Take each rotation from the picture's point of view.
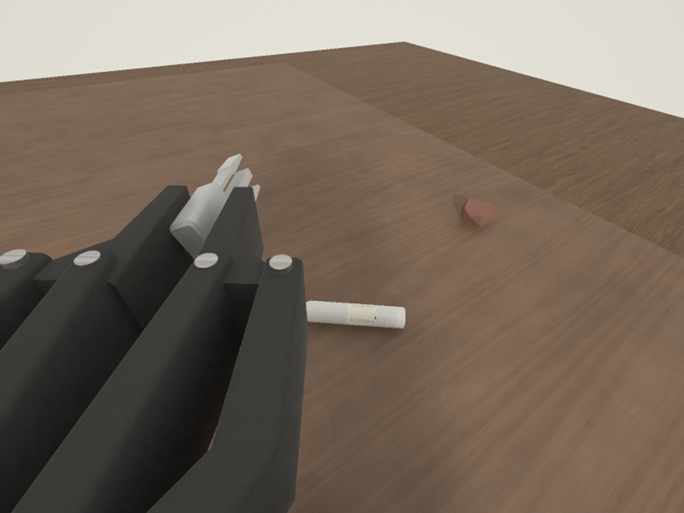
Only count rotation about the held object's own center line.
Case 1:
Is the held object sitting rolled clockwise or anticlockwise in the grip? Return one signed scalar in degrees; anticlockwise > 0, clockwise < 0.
21
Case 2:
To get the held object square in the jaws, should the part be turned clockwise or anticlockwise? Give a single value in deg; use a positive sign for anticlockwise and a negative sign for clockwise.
-21
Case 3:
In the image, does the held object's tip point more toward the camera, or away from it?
away
